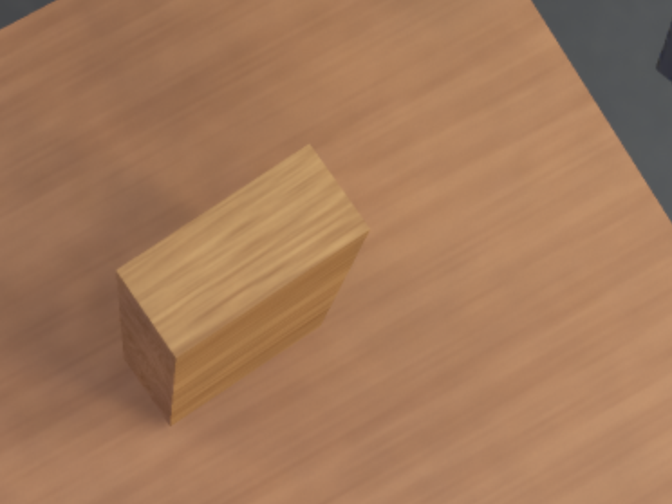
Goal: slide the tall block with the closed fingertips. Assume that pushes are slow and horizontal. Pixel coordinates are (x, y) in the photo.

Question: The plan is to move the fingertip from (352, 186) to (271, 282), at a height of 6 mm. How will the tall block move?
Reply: It slides along with almost no turn.
